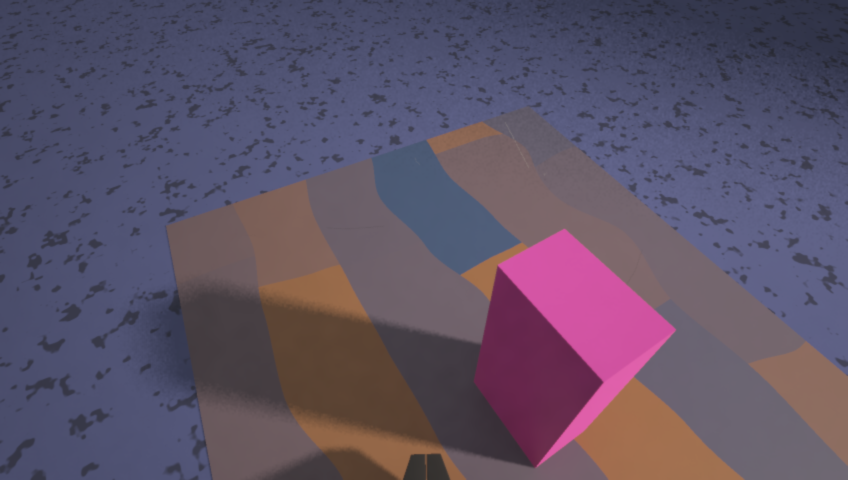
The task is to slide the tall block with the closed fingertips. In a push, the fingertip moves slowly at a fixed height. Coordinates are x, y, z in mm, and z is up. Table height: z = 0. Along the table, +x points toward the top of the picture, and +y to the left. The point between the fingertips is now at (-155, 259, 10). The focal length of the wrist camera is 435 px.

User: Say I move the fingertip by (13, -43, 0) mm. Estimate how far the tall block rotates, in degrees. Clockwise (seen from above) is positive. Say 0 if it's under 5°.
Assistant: -44
